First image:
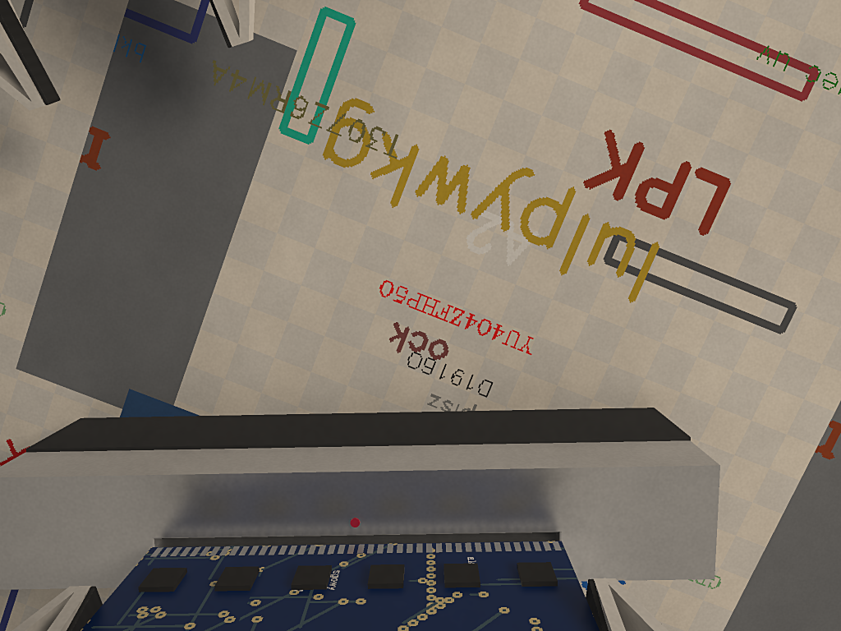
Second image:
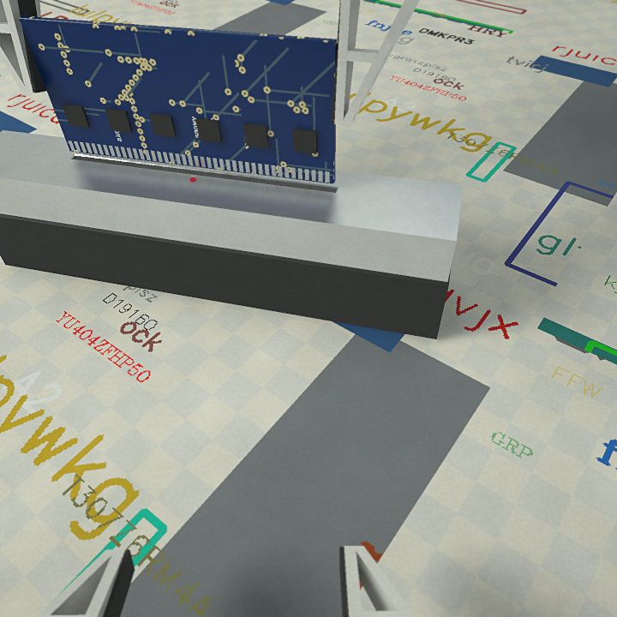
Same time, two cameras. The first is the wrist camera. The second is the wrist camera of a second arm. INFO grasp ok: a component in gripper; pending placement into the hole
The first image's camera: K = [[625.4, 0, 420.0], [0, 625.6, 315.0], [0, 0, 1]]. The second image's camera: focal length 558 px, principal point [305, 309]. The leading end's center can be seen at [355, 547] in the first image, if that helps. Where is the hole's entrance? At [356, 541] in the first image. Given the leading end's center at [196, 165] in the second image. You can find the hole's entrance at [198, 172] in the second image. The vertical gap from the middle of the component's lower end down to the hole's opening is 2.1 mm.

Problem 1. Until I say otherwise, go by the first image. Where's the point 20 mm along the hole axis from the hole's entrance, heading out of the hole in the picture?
[343, 596]
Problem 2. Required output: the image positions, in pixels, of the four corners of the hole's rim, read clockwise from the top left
[159, 539], [553, 533], [553, 543], [160, 549]
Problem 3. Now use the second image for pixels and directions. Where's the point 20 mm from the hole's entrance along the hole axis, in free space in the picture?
[186, 110]
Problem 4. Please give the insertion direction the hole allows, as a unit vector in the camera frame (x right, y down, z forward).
[0.03, 0.68, 0.74]
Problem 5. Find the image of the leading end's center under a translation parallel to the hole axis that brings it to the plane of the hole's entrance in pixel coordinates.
[197, 171]
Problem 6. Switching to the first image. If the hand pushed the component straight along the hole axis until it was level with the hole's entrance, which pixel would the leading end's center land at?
[357, 542]
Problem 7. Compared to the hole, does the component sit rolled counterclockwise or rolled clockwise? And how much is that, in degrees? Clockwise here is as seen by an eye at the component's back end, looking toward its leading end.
0°
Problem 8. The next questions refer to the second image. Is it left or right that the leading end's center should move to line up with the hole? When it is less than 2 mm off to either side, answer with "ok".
ok
